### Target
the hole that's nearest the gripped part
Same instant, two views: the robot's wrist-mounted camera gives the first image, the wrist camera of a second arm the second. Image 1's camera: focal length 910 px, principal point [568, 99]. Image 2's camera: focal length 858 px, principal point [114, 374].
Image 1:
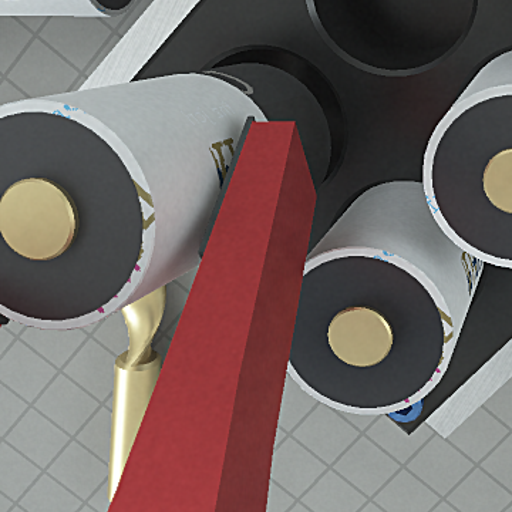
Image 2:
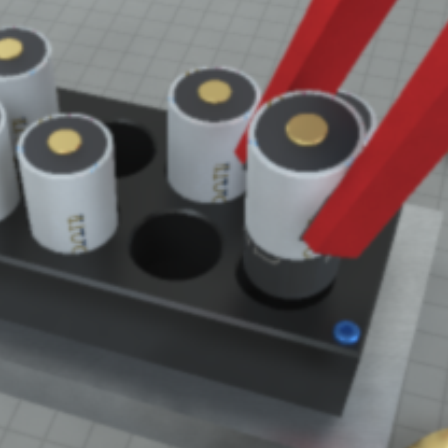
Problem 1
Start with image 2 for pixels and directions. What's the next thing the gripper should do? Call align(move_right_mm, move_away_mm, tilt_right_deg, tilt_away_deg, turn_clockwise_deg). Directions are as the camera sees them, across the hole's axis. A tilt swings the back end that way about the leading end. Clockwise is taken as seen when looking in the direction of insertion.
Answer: align(-1.0, -0.8, 2, 7, 0)
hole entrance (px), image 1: [264, 128]
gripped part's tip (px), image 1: [255, 142]
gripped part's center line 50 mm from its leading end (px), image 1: [42, 217]
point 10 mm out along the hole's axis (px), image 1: [240, 144]
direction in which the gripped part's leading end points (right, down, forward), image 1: [0.13, -0.12, 0.98]
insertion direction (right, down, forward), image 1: [0.05, -0.22, 0.97]
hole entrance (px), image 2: [285, 271]
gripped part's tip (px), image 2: [290, 259]
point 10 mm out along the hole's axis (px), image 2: [289, 247]
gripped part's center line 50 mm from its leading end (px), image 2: [306, 131]
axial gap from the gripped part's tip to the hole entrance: 0.0042 m
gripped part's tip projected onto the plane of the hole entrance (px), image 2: [288, 269]
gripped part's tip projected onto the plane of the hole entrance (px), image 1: [265, 135]
